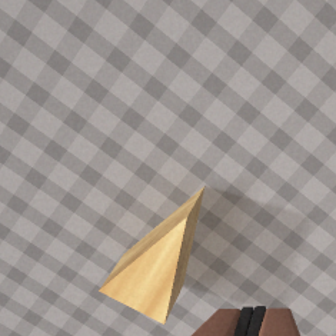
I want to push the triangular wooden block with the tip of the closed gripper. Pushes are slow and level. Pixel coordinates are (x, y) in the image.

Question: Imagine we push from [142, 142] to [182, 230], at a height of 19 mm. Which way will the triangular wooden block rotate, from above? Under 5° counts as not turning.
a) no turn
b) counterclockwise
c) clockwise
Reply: c

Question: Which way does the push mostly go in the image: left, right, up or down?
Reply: down
